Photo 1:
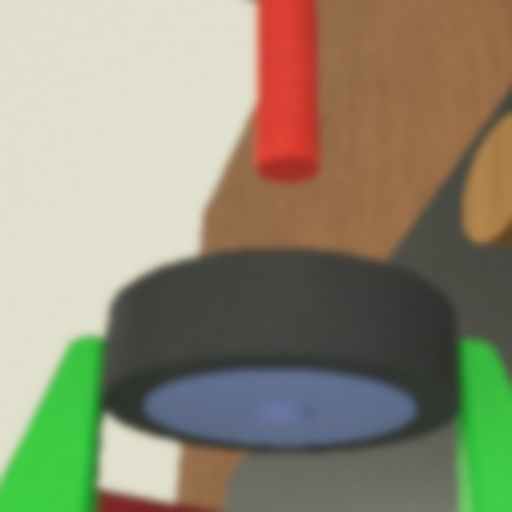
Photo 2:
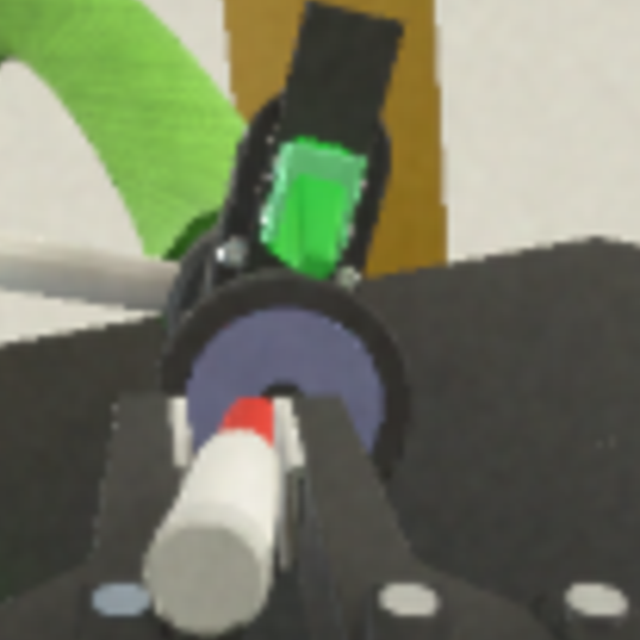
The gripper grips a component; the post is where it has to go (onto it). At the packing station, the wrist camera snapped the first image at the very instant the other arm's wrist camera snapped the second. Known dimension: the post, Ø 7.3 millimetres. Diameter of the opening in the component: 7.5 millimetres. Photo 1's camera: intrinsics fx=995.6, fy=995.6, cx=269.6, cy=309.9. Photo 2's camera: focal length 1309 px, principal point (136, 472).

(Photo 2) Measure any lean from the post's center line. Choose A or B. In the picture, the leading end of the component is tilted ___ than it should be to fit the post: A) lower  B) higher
A
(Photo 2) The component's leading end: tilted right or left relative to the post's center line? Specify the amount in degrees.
right, 4 degrees
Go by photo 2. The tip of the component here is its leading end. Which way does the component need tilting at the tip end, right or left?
Left
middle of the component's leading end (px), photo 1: (281, 317)
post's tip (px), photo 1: (288, 170)
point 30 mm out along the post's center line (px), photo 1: (291, 433)
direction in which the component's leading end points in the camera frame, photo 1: [0.02, -0.93, 0.37]
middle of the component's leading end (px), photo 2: (283, 406)
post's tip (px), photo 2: (252, 423)
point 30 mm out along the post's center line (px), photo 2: (260, 394)
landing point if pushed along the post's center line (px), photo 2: (280, 423)
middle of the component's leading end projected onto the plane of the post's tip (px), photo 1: (280, 183)
